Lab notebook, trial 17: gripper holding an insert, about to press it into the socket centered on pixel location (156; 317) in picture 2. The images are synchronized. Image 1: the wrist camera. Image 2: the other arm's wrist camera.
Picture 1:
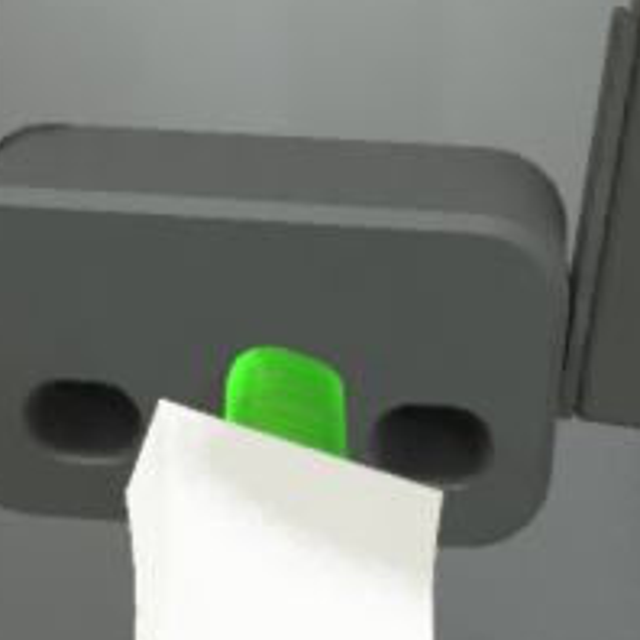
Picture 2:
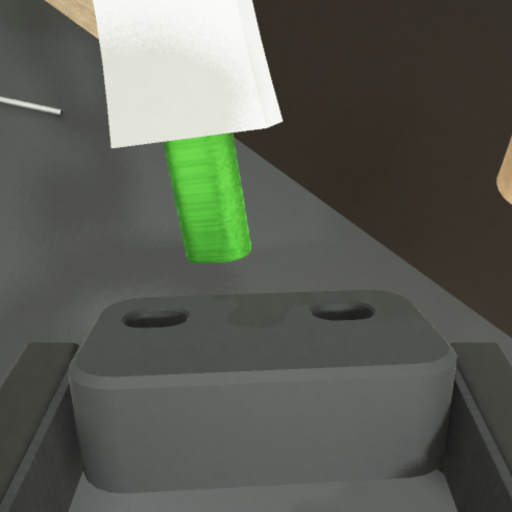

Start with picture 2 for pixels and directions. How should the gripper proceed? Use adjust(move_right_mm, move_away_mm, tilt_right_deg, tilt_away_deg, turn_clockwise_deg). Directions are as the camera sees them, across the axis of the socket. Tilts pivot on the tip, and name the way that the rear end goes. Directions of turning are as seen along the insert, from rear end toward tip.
adjust(-11.1, 14.1, 8, 0, -20)
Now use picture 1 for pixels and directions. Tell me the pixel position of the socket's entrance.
(431, 447)
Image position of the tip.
(285, 388)
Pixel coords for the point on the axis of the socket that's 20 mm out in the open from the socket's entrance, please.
(417, 557)
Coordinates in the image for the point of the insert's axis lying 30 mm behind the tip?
(284, 578)
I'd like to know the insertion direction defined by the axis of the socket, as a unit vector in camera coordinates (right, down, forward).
[0.12, -0.52, 0.84]
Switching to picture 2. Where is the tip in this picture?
(219, 255)
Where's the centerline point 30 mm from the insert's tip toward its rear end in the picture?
(180, 40)
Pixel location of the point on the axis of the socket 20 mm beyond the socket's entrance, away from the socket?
(146, 209)
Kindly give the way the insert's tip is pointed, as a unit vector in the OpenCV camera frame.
[0.15, 0.92, 0.36]
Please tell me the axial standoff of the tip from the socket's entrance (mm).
15.1 mm
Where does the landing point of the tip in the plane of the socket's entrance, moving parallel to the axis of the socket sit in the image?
(223, 345)
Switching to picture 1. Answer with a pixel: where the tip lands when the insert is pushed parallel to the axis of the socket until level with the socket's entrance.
(307, 315)
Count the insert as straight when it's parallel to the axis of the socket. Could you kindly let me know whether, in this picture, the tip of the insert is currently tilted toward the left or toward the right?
The tip is tilted toward the left.
